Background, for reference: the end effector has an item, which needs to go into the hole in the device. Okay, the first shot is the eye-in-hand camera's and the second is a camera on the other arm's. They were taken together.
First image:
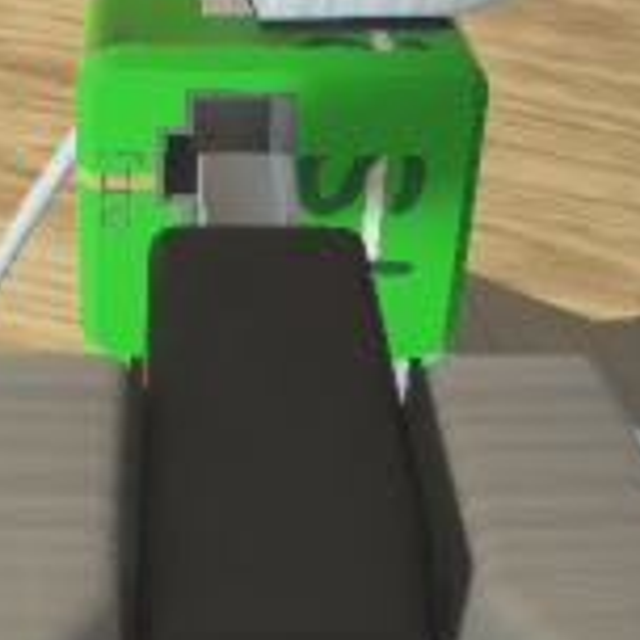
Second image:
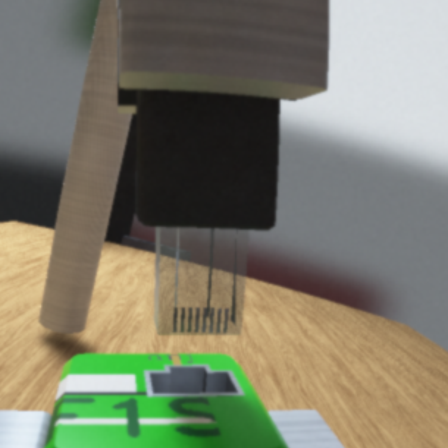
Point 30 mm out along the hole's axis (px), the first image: [257, 394]
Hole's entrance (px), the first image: [238, 168]
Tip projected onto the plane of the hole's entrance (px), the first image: [238, 168]
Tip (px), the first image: [242, 221]
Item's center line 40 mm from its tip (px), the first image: [274, 610]
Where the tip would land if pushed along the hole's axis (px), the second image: [192, 382]
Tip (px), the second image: [196, 328]
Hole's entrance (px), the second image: [192, 382]

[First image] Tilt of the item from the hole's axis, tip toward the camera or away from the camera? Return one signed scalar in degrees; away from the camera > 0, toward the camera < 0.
0.0

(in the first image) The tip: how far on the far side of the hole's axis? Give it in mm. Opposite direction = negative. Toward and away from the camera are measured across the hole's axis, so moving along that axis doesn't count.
0.0

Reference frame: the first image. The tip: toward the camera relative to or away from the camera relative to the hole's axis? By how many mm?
0.0 mm

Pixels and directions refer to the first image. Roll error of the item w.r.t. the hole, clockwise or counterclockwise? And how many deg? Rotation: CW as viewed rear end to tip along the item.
0.0°
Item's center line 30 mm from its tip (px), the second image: [204, 112]
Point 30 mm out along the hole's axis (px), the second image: [202, 175]
